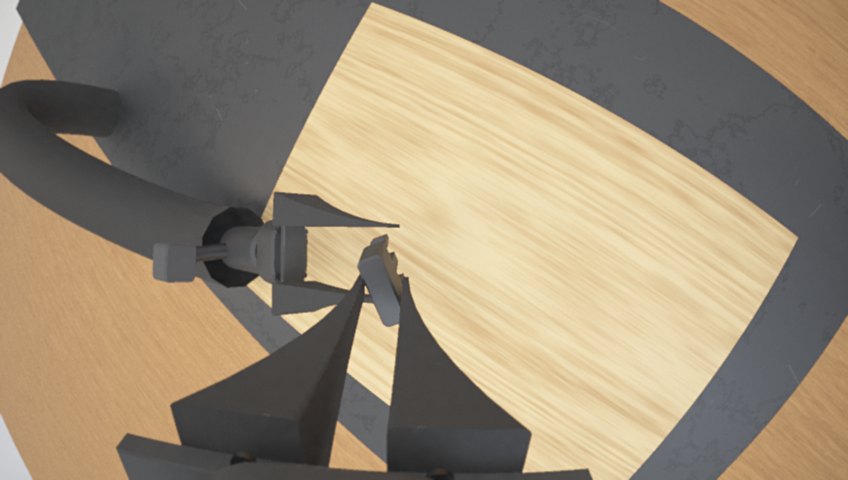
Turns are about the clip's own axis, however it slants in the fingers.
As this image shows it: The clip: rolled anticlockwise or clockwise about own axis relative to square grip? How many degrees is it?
anticlockwise, 24°

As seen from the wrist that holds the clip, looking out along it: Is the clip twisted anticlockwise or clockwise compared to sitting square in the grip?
anticlockwise

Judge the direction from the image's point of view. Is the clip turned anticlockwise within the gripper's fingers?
yes
